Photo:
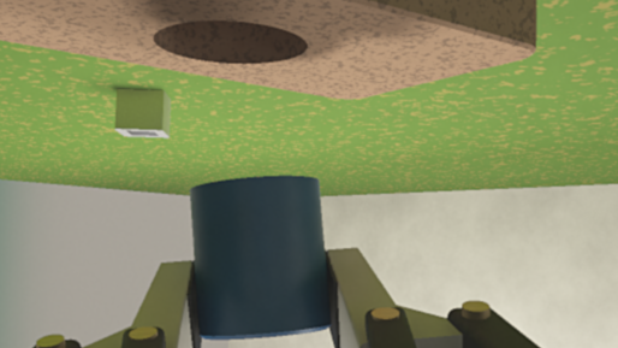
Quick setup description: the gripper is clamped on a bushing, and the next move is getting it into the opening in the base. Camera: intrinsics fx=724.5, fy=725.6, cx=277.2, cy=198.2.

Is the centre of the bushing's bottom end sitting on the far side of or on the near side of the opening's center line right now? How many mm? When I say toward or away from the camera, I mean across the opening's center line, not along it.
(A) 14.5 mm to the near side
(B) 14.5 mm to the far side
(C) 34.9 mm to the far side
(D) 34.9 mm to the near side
B

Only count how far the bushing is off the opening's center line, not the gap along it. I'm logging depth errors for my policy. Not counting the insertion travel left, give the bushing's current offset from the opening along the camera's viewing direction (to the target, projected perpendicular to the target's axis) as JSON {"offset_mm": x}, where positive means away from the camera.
{"offset_mm": 14.5}
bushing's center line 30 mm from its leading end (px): (265, 324)
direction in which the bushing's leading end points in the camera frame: [-0.08, -0.99, 0.11]

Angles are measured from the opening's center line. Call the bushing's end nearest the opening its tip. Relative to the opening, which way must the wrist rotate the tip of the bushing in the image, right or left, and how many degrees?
Right, 6 degrees

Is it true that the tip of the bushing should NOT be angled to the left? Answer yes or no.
yes
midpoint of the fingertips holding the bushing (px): (262, 290)
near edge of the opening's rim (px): (230, 20)
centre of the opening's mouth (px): (230, 44)
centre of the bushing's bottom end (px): (254, 186)

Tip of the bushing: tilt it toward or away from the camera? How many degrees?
Toward, 3°

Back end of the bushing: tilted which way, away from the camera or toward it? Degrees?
Toward the camera, 3°
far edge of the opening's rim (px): (231, 63)
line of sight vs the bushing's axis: 82 degrees
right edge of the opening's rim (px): (307, 48)
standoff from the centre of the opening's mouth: 27.1 mm
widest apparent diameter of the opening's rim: 155 px
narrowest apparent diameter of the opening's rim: 42 px
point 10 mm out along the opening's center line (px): (229, 93)
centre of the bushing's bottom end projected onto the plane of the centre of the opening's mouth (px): (259, 64)
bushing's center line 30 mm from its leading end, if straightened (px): (249, 324)
